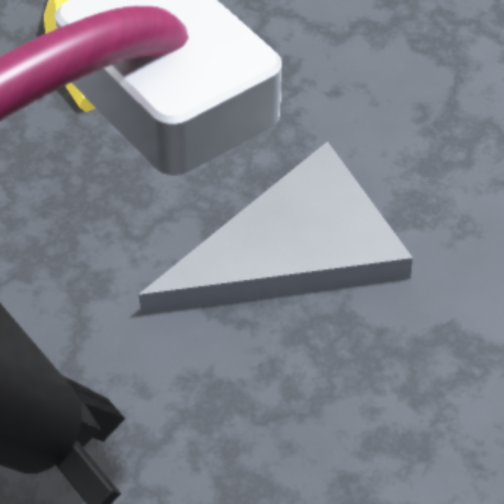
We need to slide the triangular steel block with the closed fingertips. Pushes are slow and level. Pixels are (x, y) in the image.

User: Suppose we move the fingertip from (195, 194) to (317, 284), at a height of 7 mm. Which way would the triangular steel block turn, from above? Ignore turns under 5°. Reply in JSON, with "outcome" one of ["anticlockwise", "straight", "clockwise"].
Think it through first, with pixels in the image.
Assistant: In the image, it goes mostly right.
The center of mass is at (294, 239).
The push's line passes below the center of mass.
Pushing right, below the center of mass, turns it counterclockwise.
Answer: {"outcome": "anticlockwise"}
